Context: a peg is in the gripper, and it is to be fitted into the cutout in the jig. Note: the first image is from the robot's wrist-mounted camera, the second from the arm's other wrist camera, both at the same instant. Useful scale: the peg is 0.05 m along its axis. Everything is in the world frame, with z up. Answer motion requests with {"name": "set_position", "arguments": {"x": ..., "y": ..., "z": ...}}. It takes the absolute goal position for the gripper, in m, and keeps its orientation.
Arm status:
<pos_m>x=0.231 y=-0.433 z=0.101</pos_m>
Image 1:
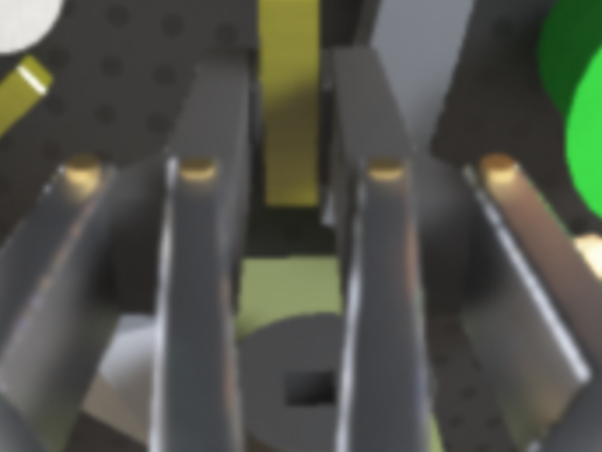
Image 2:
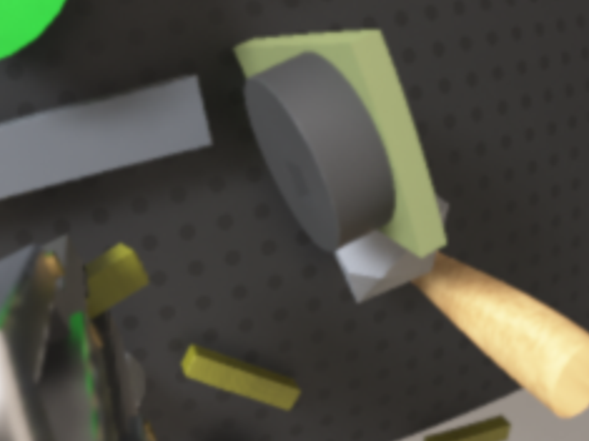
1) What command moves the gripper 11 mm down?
{"name": "set_position", "arguments": {"x": 0.231, "y": -0.433, "z": 0.090}}
